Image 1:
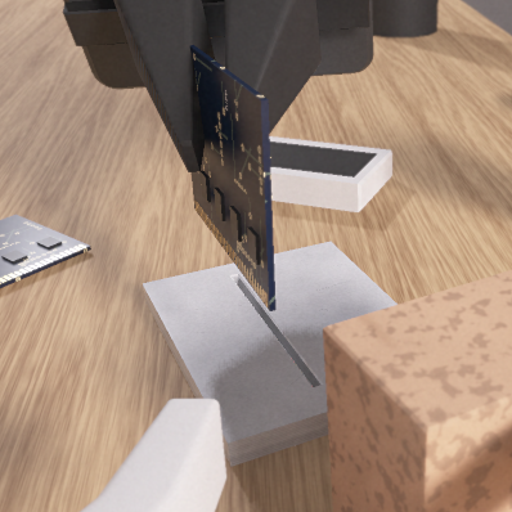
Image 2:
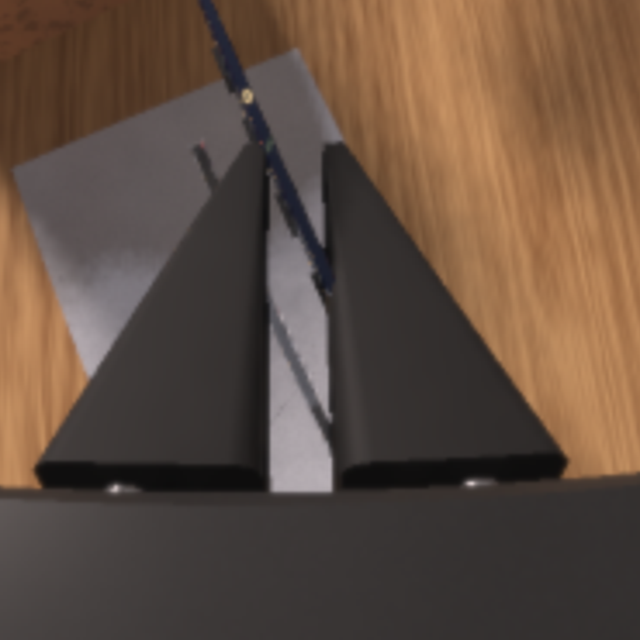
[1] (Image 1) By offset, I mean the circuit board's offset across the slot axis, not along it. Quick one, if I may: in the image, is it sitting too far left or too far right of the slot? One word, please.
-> left
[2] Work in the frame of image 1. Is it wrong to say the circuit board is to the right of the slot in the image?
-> Yes
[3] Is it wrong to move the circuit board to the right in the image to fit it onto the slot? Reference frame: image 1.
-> No
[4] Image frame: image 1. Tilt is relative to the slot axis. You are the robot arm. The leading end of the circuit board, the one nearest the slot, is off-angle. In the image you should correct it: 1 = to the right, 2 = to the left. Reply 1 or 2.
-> 1
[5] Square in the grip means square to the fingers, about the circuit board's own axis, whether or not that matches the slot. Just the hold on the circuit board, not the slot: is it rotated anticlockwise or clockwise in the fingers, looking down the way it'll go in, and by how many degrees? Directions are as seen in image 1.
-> Anticlockwise, 22°
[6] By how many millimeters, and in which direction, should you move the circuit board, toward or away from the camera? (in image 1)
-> 5 mm away from the camera
